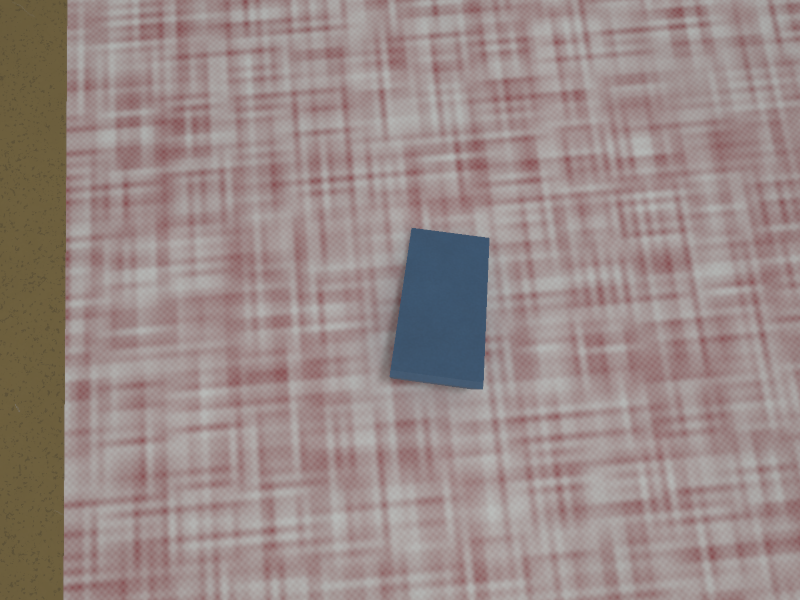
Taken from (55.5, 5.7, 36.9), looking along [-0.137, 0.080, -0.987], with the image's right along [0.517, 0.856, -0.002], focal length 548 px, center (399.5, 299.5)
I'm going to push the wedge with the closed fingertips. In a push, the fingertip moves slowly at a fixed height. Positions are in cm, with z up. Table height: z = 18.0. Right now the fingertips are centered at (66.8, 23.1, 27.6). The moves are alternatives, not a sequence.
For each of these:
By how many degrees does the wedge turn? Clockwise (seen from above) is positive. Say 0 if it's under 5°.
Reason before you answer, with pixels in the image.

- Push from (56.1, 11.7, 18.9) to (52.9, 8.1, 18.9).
Center of mass: (440, 324)
Path: (565, 308) to (422, 283)
Looking along the push, its line passes 1.3 cm right of the center of mass.
Pushing on the right turns it counterclockwise.
Answer: -54

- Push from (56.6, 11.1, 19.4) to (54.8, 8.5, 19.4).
Center of mass: (440, 324)
Path: (562, 329) to (465, 323)
The line of the push goes through the center of mass.
That leaves almost no lever to turn it.
Answer: 0
